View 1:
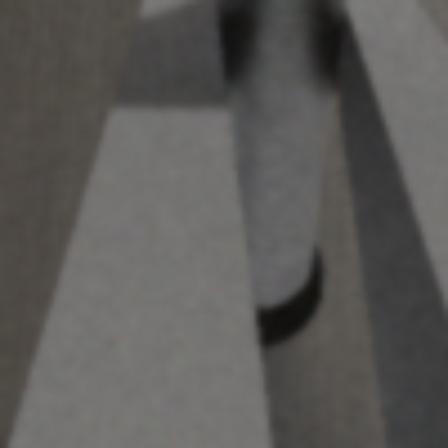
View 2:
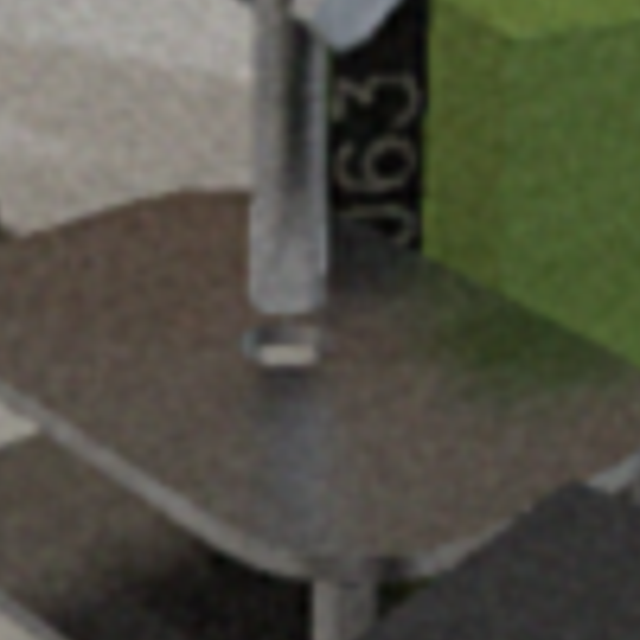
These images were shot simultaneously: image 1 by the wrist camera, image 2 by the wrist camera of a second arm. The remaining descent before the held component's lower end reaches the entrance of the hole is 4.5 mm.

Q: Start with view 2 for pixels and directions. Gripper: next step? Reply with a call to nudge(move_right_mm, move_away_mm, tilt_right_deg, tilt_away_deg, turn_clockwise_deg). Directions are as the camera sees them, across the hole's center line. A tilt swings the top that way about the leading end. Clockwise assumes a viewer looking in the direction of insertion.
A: nudge(-0.1, -0.1, 0, 0, 0)

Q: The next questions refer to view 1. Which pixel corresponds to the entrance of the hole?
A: (255, 274)

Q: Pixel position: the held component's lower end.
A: (257, 248)

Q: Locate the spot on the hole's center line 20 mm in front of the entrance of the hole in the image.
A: (267, 145)

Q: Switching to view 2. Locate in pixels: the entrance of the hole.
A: (286, 342)

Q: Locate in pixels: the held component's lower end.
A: (287, 298)

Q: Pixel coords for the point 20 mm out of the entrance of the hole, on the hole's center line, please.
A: (288, 138)

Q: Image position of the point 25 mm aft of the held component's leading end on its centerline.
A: (291, 37)

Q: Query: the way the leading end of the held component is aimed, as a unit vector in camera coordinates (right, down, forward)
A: [-0.06, 0.92, 0.38]

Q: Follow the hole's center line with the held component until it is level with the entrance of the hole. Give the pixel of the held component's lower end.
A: (286, 342)

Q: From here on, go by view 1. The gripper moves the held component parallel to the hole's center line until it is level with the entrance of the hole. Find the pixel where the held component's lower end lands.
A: (255, 275)
